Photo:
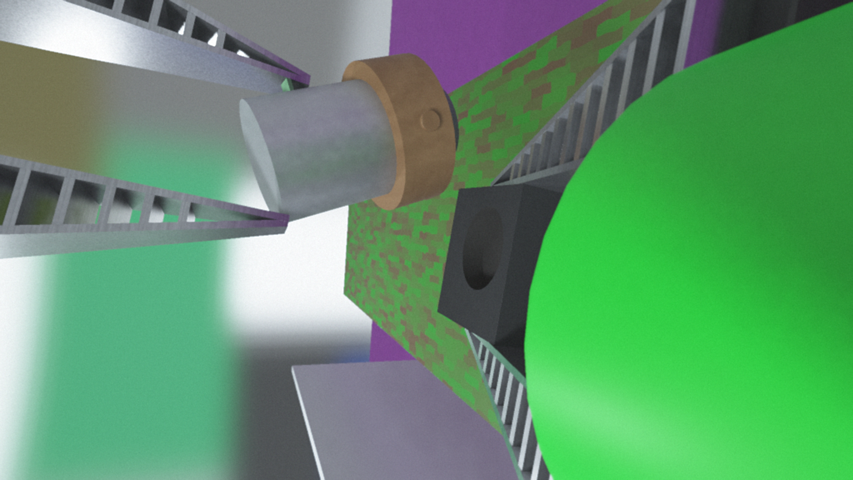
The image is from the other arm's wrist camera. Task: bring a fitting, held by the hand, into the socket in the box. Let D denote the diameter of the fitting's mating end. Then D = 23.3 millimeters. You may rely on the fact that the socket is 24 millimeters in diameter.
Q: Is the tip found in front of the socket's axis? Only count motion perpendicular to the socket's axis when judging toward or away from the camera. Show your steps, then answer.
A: Tip at (437, 123), socket at (481, 247)
Gap along the axis ≈ 16.4 mm
Pushed straight in, it lands at (487, 137)
Its miss has a component of 19.8 px away from the viewer
Scale that way ≈ 1.51 px/mm
Offset = 19.8 / 1.51 = 13.1 mm
Final answer: no
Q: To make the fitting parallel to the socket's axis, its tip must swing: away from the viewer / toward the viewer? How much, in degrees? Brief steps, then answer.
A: If it were straight, the fitting would be seen about 71° from end-on
It's seen about 60° from end-on
Its back end leans 71 - 60 = 11° toward the viewer, so its tip points away from the viewer
Final answer: toward, 11°
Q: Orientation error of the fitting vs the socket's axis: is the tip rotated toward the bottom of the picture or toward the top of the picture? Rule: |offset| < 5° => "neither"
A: up
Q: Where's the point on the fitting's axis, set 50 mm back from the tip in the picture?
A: (262, 163)
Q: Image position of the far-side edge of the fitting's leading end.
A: (419, 126)
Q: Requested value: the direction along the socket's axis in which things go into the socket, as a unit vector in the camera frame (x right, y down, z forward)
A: [0.92, 0.16, 0.35]
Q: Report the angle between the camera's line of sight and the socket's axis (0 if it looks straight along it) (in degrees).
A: 63°
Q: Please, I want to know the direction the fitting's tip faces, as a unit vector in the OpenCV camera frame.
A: [0.86, -0.30, 0.42]
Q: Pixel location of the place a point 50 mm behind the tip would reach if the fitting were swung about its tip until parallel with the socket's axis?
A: (254, 74)
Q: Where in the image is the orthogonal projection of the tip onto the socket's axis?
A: (428, 238)
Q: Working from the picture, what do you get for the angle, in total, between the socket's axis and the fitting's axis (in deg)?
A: 27°
